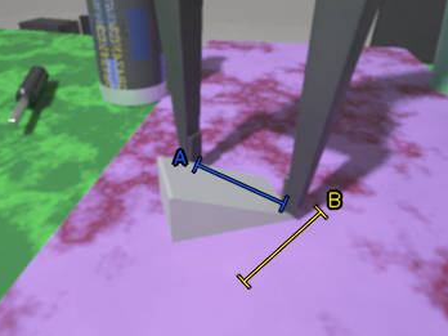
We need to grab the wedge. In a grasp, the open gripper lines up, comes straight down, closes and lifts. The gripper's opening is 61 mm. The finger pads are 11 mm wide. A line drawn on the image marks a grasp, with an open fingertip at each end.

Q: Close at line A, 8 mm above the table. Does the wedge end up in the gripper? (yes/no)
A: no
